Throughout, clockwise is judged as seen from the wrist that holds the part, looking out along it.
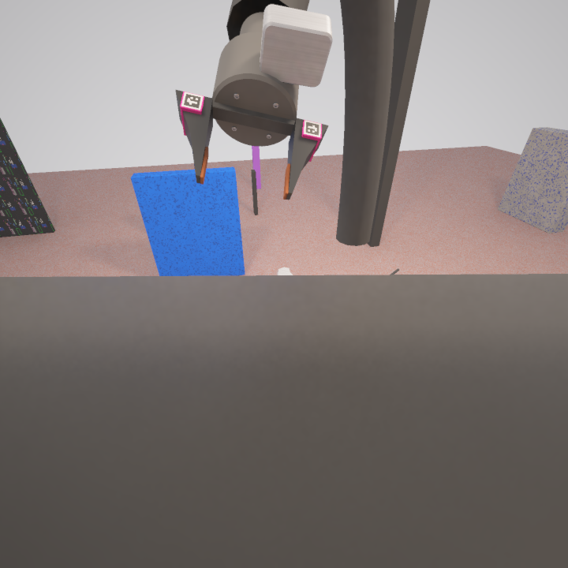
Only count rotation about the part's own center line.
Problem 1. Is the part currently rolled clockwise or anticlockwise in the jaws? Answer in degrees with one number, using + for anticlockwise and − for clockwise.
-15

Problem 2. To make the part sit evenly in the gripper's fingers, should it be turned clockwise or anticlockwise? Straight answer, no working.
anticlockwise
